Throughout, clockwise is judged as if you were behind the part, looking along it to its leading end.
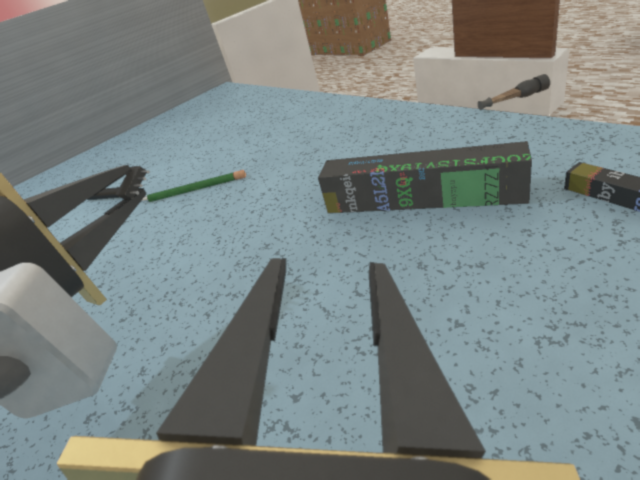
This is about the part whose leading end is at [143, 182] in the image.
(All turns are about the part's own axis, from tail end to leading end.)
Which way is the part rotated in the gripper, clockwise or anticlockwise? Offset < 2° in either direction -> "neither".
clockwise
